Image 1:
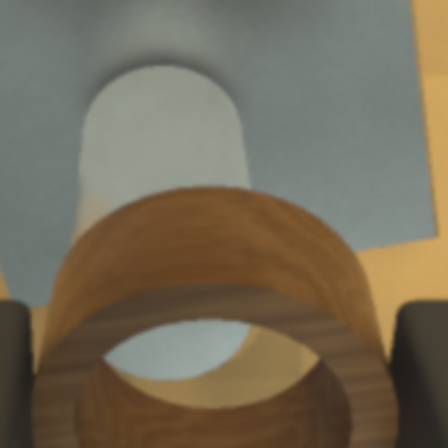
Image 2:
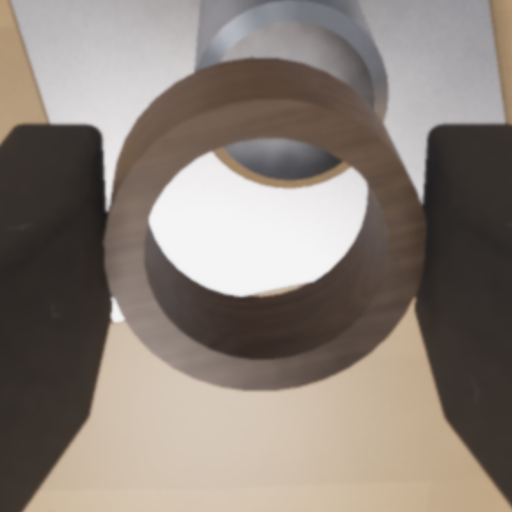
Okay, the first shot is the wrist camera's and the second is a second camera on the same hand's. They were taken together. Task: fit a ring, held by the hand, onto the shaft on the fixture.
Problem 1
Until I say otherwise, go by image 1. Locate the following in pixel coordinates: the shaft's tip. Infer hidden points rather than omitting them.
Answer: (166, 315)

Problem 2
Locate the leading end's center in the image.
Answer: (210, 318)

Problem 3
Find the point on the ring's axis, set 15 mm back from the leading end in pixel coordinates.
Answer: (211, 427)

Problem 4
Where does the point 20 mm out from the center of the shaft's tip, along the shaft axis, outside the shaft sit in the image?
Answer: (169, 447)

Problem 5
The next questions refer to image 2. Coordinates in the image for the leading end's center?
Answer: (257, 198)

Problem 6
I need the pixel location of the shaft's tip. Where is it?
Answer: (291, 103)

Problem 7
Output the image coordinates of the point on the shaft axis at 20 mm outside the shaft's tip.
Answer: (301, 164)

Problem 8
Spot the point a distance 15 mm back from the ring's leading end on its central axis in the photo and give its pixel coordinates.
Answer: (266, 254)

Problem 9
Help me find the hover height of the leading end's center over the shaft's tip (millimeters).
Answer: 10 mm

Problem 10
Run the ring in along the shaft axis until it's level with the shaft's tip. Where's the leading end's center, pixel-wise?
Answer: (255, 166)

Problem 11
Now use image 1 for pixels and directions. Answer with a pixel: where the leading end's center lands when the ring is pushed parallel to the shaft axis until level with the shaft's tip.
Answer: (205, 260)

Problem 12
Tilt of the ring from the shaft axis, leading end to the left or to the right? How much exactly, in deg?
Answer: Right, 2°

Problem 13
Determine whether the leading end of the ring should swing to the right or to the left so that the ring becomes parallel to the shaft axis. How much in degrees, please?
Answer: Left, 2°

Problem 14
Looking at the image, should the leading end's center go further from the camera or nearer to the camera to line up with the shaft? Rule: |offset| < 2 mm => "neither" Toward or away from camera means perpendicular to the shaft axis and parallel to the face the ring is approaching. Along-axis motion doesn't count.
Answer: Further

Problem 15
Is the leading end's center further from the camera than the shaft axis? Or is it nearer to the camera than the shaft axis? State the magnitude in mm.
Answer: Nearer, 8 mm
